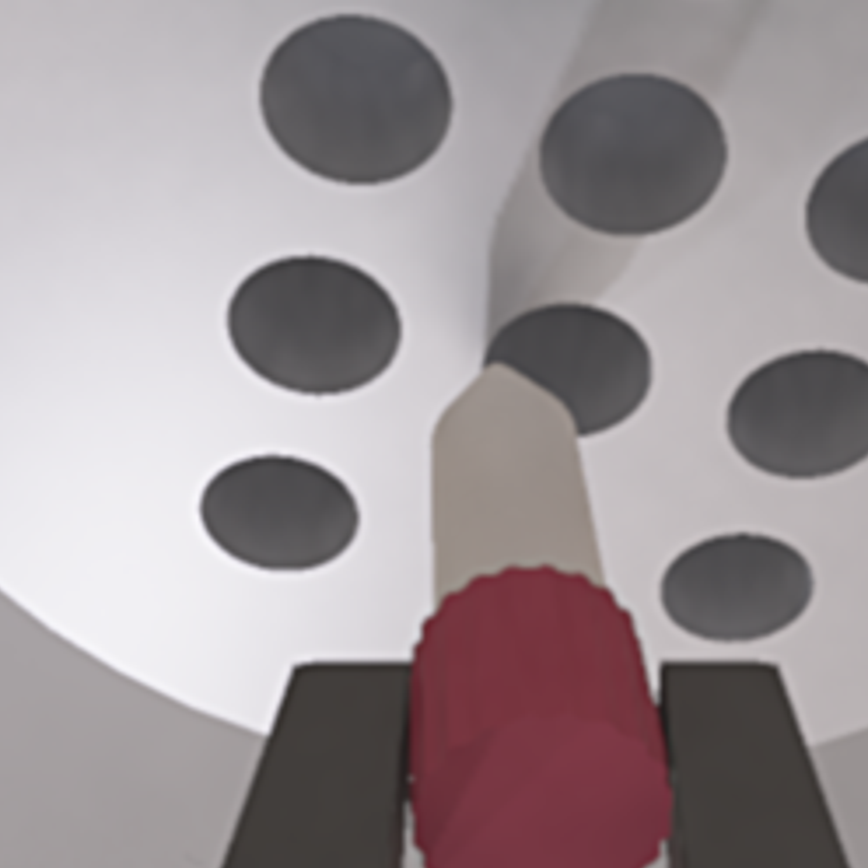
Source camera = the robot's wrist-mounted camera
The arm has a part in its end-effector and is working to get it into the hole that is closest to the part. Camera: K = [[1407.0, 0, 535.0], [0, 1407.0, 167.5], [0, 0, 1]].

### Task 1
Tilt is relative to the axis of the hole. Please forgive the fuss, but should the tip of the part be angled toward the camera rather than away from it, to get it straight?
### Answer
Yes

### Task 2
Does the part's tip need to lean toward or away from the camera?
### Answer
It needs to lean toward the camera.

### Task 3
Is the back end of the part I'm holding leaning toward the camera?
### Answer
Yes.

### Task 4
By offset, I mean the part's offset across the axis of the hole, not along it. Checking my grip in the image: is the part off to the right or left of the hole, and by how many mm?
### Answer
Left, 5.3 mm

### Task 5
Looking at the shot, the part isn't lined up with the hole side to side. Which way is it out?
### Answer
Left

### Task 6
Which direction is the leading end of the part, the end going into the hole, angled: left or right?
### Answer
left
